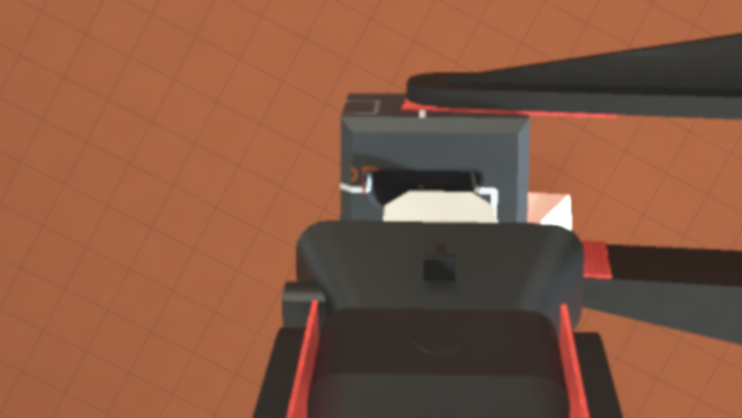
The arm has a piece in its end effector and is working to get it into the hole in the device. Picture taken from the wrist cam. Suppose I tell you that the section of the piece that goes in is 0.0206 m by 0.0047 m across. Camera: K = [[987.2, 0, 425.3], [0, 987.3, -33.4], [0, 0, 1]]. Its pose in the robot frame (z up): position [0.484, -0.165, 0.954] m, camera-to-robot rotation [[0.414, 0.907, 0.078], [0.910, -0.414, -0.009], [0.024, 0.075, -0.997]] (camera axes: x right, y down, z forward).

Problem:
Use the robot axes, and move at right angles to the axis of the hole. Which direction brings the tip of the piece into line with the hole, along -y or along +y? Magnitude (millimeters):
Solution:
3 mm -y
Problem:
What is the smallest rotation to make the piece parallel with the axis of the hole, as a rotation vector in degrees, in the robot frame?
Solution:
[-5, -8, 0]
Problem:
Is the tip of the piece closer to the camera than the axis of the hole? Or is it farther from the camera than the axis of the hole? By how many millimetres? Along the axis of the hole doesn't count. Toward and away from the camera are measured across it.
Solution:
1 mm farther
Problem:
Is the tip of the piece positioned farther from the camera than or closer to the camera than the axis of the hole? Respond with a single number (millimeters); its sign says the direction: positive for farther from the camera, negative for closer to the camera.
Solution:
1
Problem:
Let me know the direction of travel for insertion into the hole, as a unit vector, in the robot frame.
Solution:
[0.00, 0.02, -1.00]
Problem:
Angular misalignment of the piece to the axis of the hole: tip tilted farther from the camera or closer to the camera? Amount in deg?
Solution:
10° closer
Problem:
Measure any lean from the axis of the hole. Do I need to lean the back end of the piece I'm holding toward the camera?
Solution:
Yes.
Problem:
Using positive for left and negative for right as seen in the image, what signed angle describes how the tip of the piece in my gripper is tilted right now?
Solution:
-2°
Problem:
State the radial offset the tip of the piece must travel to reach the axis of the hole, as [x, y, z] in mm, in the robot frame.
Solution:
[-2.2, -2.9, -0.1]
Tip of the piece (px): (440, 198)
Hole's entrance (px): (421, 189)
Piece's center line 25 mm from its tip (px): (439, 268)
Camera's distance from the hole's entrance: 20.0 cm
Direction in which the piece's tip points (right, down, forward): [0.02, -0.25, 0.97]
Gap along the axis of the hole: 3 mm
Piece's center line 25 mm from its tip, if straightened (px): (443, 245)
